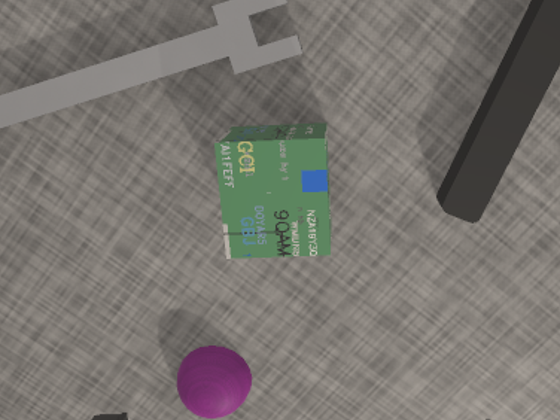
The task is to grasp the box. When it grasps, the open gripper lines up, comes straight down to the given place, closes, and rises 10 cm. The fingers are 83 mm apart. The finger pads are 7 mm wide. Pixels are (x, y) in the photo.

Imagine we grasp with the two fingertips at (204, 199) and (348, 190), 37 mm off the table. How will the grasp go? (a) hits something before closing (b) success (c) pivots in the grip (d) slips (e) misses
b
